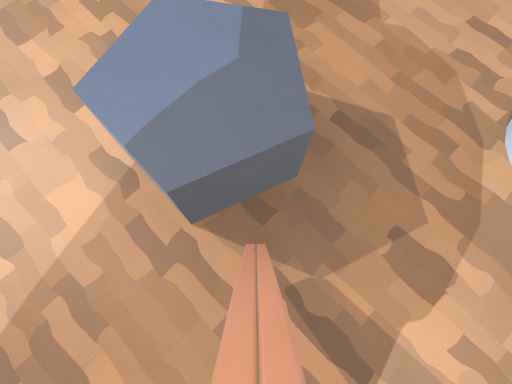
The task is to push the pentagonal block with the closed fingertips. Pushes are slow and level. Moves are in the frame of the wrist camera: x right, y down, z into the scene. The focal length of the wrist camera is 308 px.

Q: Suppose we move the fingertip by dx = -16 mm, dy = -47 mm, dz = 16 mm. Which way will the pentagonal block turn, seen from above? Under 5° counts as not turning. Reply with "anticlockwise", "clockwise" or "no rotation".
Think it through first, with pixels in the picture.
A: The push goes from (255, 256) to (218, 138).
In the picture, it goes mostly up.
The center of mass is at (208, 110). Projected to the push's height, it's at (210, 118).
The push's line passes through the center of mass.
Pushing up, through the center of mass, slides it with almost no turn.
Answer: no rotation

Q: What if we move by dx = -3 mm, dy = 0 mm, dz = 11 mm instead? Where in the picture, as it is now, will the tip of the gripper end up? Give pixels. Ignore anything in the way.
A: (247, 251)

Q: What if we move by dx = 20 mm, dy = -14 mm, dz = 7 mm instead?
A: (304, 218)

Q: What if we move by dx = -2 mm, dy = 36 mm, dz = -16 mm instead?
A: (247, 380)

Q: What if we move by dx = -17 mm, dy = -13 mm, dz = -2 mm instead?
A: (208, 223)

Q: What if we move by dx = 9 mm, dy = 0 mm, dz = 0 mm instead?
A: (280, 256)
